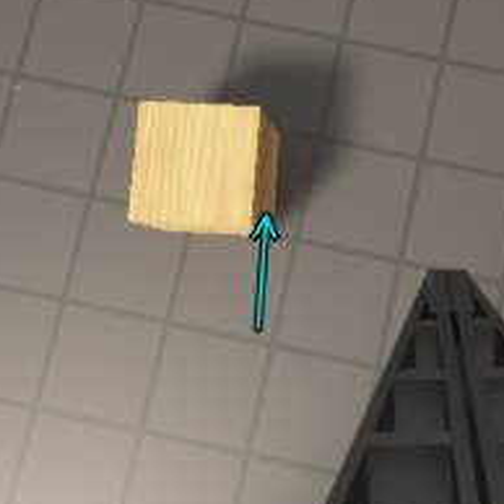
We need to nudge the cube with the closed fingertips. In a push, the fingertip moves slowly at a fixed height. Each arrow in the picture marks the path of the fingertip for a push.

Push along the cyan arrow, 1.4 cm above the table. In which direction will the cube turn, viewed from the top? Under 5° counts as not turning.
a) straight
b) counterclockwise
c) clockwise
b
